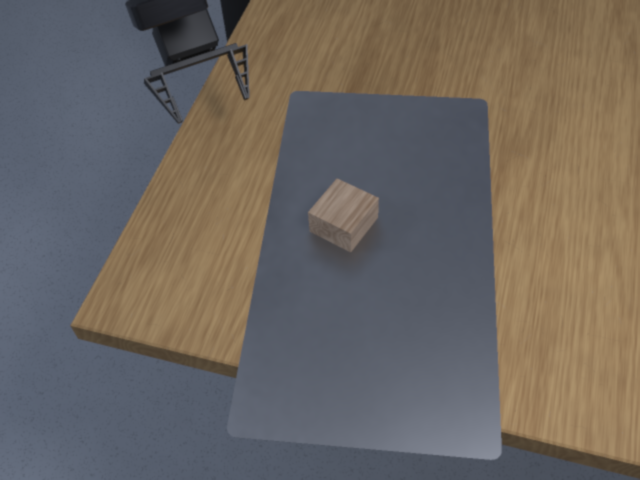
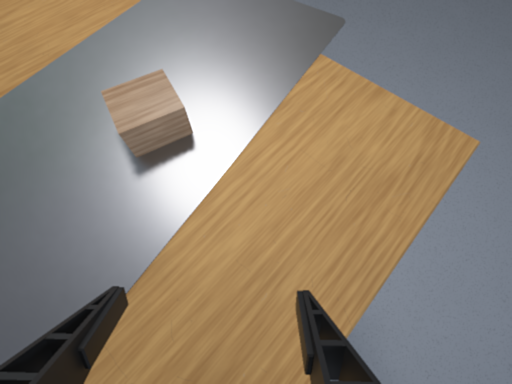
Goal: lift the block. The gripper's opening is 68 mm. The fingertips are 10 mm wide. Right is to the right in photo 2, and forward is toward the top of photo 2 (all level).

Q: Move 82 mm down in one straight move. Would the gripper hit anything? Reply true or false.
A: true

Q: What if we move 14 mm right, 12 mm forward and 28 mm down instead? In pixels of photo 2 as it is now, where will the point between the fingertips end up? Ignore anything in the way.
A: [248, 275]

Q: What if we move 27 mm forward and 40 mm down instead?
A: [225, 251]

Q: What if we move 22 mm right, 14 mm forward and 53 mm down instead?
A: [263, 278]

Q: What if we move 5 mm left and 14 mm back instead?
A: [193, 337]

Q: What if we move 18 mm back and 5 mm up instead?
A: [206, 350]

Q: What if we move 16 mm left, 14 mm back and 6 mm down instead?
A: [170, 335]

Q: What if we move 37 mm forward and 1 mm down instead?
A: [217, 212]

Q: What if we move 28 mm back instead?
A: [204, 383]
